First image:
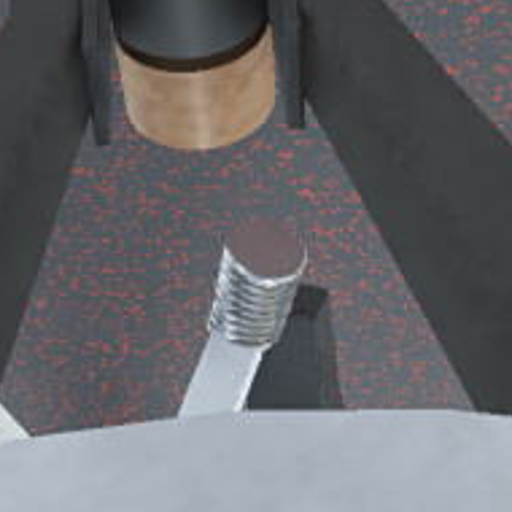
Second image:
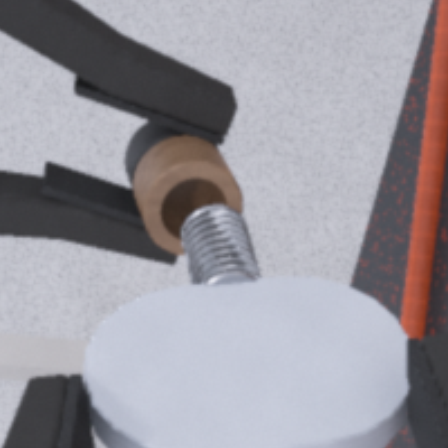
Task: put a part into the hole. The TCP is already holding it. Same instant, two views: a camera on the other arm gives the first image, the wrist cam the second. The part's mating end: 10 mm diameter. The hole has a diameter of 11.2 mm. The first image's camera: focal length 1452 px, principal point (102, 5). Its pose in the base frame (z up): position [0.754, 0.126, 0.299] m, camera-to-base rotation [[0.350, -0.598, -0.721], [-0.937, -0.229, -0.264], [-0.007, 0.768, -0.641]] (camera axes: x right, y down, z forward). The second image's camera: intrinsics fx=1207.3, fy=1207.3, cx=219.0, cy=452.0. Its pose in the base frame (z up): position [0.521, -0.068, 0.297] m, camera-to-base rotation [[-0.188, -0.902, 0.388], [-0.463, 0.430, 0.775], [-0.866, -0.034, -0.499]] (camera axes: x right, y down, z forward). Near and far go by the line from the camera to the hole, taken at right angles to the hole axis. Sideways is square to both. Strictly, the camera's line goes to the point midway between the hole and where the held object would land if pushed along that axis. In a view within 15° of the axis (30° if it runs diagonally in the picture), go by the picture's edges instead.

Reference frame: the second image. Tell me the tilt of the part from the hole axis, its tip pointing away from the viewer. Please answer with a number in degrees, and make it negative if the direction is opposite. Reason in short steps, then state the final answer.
Tip at (213, 229)
30 mm back along its center line: (250, 379)
If it were straight, that would be at (260, 330)
The difference has a component of 45.1 px away from the viewer
At about 6.48 px/mm, that's 45.1 / 6.48 = 7.0 mm
Its rear end leans asin(7.0 / 30) = 13° that way, so its tip points toward the viewer
=> -13
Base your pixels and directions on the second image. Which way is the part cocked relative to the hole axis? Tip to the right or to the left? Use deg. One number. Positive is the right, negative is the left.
+7
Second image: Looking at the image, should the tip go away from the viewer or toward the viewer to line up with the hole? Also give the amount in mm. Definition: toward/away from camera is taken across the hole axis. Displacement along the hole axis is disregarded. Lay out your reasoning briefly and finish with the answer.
The second image: tip at (213, 229), hole at (194, 210)
The first image: tip at (267, 248), hole at (200, 99)
Let g be the gap along the axis, d the offset away from the second image's camera, and s the offset to the right in the second image
s ≈ 1.4 mm
In the second image it looks 3.7 mm out along the axis: 0.44 g + 0.9 d - 0.01 s = 3.7
In the first image it looks 18.4 mm out along the axis: 0.74 g - 0.48 d - 0.47 s = 18.4
Solving: g = 21.6 mm, d = -6.4 mm
=> Away, 6.4 mm
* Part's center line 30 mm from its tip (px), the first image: (221, 389)
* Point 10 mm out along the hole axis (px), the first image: (208, 163)
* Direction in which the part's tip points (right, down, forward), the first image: [0.13, -0.74, -0.67]
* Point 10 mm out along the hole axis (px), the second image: (206, 236)
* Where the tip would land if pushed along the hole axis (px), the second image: (186, 172)
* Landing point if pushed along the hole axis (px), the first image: (254, 115)
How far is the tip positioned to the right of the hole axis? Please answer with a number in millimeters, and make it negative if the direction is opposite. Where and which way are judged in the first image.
+5.7
